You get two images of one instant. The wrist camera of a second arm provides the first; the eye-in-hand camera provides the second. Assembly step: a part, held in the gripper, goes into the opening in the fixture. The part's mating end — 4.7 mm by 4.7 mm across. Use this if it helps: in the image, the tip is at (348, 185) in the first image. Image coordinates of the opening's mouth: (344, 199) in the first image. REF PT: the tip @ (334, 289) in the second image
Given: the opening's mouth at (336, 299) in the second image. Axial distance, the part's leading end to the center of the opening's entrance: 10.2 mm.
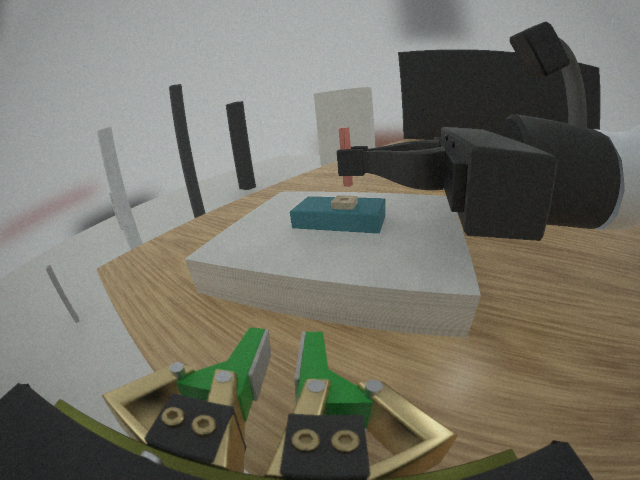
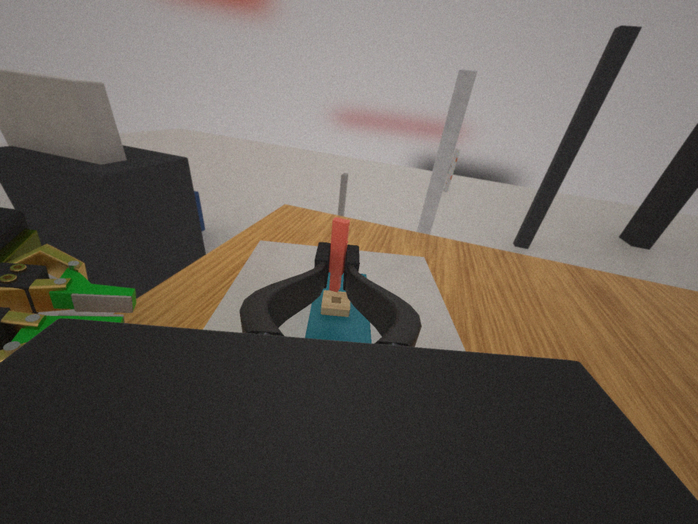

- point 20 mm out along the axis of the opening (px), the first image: (342, 171)
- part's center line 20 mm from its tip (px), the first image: (346, 156)
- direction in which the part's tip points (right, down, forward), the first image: [0.09, 0.89, 0.44]
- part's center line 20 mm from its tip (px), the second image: (337, 256)
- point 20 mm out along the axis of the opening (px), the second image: (339, 270)
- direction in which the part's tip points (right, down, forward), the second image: [-0.10, 0.85, 0.52]
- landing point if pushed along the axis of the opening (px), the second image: (333, 303)
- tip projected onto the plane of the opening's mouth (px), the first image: (349, 199)

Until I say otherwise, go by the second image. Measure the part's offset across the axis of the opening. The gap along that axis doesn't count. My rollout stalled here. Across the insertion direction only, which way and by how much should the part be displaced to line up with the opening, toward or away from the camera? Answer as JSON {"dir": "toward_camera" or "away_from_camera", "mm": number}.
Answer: {"dir": "away_from_camera", "mm": 3.7}

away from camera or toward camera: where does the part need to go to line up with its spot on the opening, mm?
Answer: away from camera, 3.7 mm

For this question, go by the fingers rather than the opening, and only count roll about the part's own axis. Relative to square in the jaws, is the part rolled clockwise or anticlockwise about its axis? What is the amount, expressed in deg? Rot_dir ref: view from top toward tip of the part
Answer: Can't tell exactly from this view: probably between 29° clockwise and 8° anticlockwise. I'd look again from closer, or from another side.

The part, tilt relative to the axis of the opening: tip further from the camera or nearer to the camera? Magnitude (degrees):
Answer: 0°

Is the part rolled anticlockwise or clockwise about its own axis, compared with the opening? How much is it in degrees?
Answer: Unclear from this view: probably between 26° clockwise and 10° anticlockwise. I'd look again from closer, or from another side.

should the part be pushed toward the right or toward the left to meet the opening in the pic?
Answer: toward the right

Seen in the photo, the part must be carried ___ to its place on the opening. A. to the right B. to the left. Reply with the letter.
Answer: A

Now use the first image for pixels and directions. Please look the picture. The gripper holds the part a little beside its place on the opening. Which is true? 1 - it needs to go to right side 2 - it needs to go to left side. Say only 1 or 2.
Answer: 2
